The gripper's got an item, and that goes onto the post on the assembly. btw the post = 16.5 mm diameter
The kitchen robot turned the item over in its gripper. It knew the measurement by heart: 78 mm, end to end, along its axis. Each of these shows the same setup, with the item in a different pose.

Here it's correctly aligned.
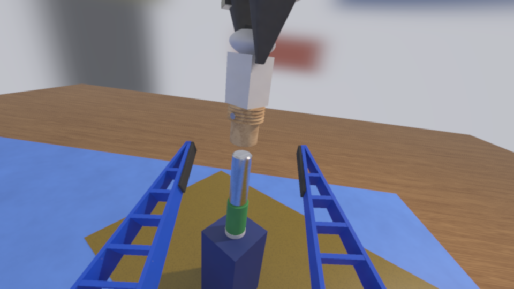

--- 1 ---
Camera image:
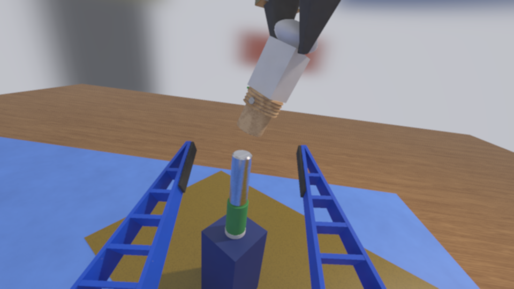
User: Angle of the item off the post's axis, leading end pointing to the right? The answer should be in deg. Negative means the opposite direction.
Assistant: -20

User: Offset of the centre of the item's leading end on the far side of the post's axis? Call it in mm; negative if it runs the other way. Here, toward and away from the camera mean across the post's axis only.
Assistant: -0.1
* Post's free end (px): (242, 153)

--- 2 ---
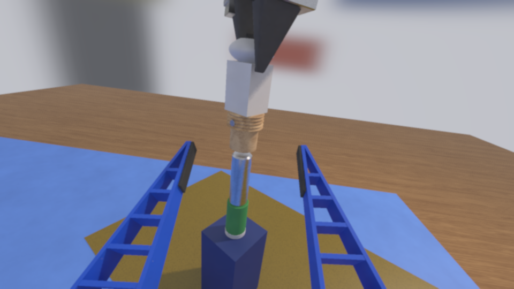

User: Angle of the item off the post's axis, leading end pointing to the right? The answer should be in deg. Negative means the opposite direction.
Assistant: 0

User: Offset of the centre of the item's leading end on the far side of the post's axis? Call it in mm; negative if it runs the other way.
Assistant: -0.2
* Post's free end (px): (242, 153)

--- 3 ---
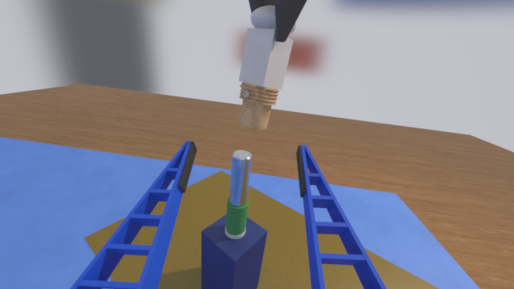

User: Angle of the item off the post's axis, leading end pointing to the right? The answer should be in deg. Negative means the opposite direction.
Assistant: -5

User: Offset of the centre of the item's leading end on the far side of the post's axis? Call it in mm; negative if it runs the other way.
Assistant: -1.2
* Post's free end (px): (242, 153)

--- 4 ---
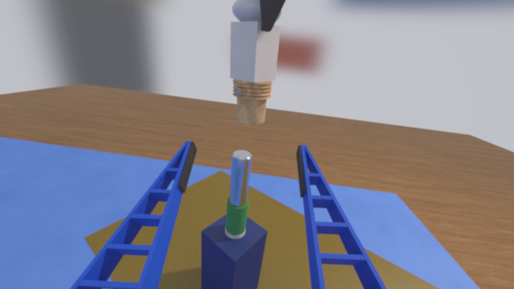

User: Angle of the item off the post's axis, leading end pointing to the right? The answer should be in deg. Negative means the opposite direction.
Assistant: 2

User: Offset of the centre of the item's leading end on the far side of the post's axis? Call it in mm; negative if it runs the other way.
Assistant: 0.7
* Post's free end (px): (242, 153)

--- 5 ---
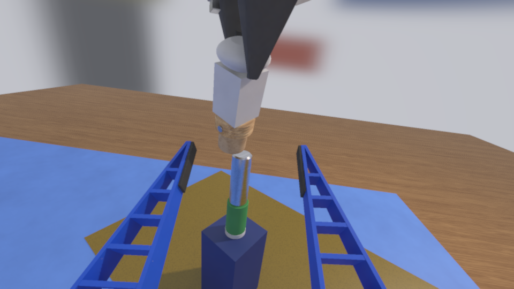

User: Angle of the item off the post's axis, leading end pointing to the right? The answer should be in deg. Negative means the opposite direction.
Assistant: -3

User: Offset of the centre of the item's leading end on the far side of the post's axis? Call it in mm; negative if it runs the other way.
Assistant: -0.9
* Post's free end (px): (242, 153)

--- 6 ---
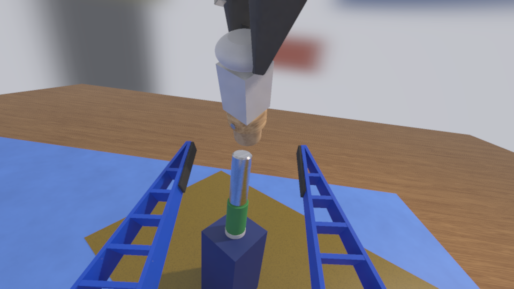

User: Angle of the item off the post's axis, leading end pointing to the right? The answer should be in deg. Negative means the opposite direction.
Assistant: 5

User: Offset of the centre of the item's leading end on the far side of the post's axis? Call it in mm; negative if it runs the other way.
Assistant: 2.2
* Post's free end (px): (242, 153)
